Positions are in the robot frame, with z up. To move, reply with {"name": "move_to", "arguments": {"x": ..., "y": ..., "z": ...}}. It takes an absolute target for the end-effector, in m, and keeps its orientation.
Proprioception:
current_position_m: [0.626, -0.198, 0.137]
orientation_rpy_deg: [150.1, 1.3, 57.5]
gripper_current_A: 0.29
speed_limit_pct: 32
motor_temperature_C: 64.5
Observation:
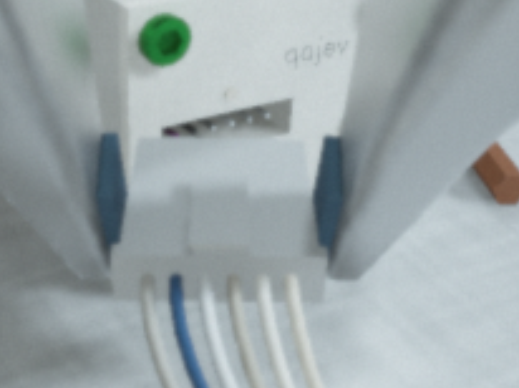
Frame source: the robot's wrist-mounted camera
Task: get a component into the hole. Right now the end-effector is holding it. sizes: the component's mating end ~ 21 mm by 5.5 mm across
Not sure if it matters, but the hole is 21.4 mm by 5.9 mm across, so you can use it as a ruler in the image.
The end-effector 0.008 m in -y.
{"name": "move_to", "arguments": {"x": 0.626, "y": -0.206, "z": 0.137}}
